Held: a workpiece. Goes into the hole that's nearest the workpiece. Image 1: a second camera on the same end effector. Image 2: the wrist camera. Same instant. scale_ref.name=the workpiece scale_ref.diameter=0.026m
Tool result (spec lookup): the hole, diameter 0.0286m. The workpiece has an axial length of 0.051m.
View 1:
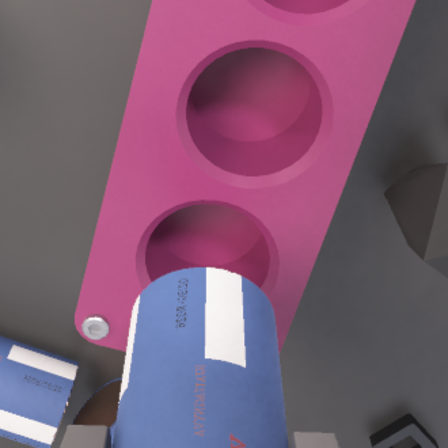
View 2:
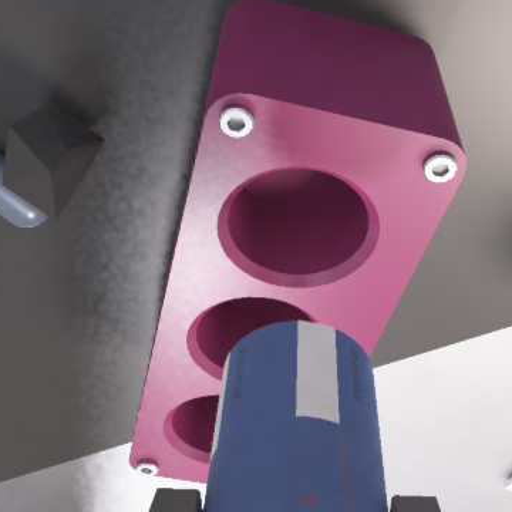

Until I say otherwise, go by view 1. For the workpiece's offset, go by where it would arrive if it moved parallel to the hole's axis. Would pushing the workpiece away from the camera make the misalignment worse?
No

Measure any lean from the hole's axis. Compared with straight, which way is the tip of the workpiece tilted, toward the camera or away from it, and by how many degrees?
Toward the camera, 8.8°

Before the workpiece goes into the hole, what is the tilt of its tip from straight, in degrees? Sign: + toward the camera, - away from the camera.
+8.8°

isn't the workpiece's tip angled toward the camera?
yes
